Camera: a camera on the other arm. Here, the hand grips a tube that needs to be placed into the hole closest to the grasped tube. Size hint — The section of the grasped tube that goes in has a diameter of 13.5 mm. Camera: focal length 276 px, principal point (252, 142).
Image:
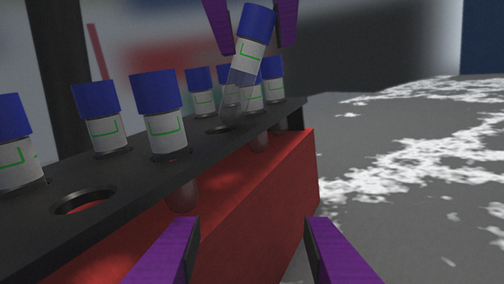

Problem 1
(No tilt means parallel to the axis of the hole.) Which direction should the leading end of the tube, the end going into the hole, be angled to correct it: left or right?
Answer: right
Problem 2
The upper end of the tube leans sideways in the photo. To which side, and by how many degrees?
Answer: Right, 25°
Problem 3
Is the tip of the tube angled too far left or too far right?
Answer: Too far left
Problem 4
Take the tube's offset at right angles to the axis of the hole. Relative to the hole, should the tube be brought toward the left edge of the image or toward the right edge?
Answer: It should be brought toward the left edge.
